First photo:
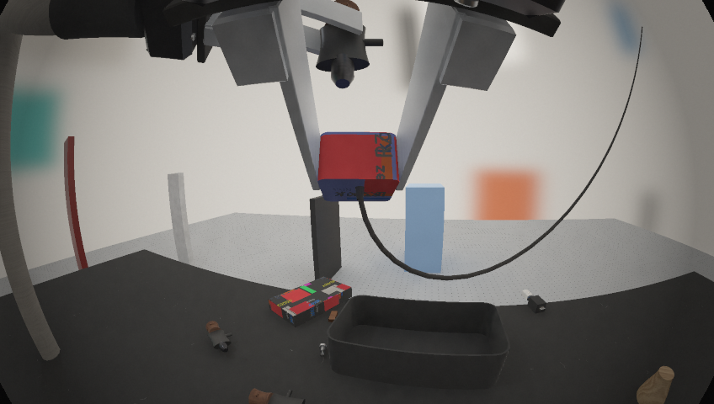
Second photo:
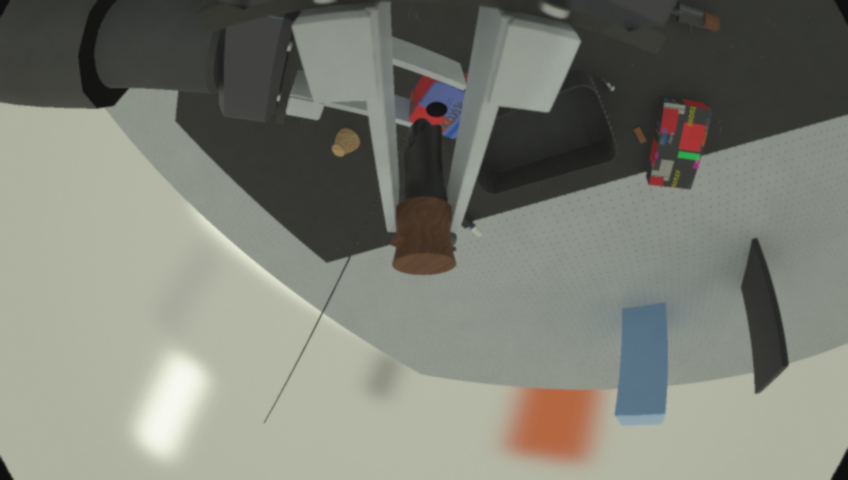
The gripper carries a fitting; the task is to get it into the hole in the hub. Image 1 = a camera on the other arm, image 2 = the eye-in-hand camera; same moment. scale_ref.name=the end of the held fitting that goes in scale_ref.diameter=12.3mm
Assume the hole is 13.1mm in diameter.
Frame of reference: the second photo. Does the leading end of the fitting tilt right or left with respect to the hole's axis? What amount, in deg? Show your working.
Leading end at [421, 123]
50 mm back along its center line: [423, 208]
If it were straight, that would be at [420, 210]
The difference has a component of 3.1 px right
At about 2.48 px/mm, that's 3.1 / 2.48 = 1.2 mm
Its back end leans asin(1.2 / 50) = 1° that way, so its leading end points left
Answer: 1 degree left

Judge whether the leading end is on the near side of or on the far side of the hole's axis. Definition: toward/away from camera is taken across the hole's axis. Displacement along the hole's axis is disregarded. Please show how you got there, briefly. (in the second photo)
The second photo: leading end at [421, 123], hole at [436, 109]
The first photo: leading end at [342, 83], hole at [359, 142]
Let g be the gap along the axis, d the offset away from the second photo's camera, and s the offset to the right in the second photo
s ≈ -8.1 mm
In the second photo it looks 6.6 mm out along the axis: 0.66 g + 0.75 d + 0.03 s = 6.6
In the first photo it looks 30.9 mm out along the axis: 0.87 g - 0.26 d - 0.41 s = 30.9
Solving: g = 27.3 mm, d = -14.9 mm
Answer: near side

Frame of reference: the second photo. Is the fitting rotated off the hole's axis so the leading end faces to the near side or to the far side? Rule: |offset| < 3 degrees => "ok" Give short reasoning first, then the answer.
Leading end at [421, 123]
50 mm back along its center line: [423, 208]
If it were straight, that would be at [420, 210]
The difference has a component of 1.3 px to the near side
At about 1.21 px/mm, that's 1.3 / 1.21 = 1.1 mm
Its back end leans asin(1.1 / 50) = 1° that way, so its leading end points to the far side
Answer: ok

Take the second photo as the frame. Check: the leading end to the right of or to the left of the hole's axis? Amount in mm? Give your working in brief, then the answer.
Leading end at [421, 123], hole at [436, 109]
Gap along the axis ≈ 27.2 mm
Pushed straight in, it lands at [422, 90]
Its miss has a component of 14.1 px left
Scale that way ≈ 1.74 px/mm
Offset = 14.1 / 1.74 = 8.1 mm
Answer: 8.1 mm left
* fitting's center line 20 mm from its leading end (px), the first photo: [342, 59]
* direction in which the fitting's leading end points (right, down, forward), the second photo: [-0.01, -0.91, 0.42]
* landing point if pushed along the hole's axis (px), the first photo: [341, 127]
